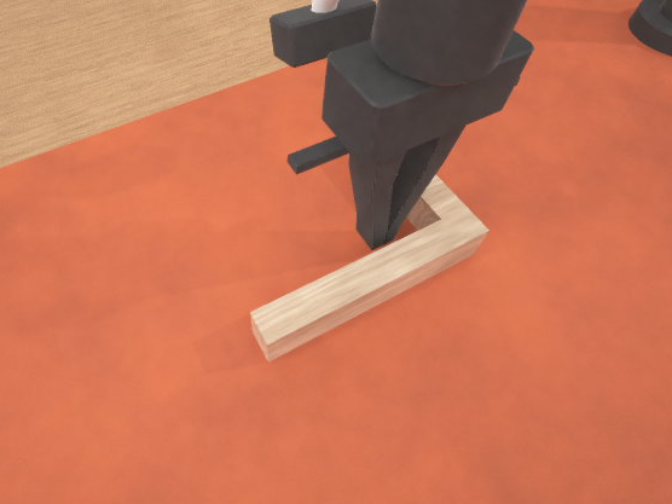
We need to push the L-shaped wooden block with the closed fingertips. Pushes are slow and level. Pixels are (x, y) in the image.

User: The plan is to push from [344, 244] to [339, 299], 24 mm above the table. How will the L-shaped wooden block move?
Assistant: It slides, and turns counterclockwise by about 10° (seen from above).
